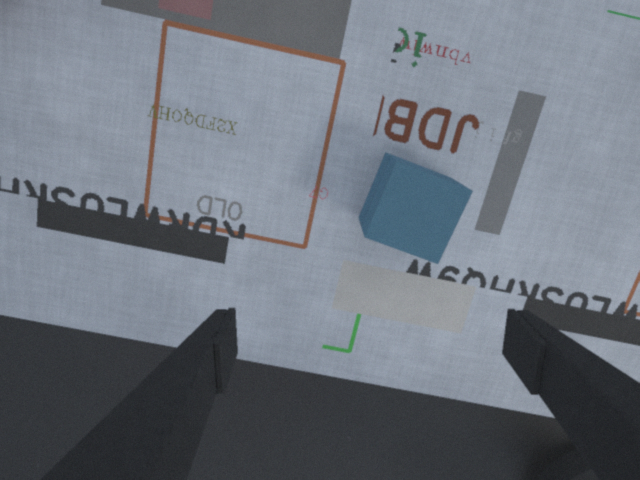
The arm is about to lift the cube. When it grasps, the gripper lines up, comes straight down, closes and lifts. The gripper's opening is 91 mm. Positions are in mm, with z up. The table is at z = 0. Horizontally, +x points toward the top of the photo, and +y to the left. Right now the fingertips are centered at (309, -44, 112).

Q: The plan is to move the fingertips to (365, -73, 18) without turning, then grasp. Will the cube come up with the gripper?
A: No.

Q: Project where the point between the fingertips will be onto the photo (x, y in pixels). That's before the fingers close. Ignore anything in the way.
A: (413, 140)

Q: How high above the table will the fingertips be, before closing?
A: 18 mm

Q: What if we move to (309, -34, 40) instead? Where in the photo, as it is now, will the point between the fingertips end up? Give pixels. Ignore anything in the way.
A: (335, 260)

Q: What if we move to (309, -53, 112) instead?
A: (399, 329)
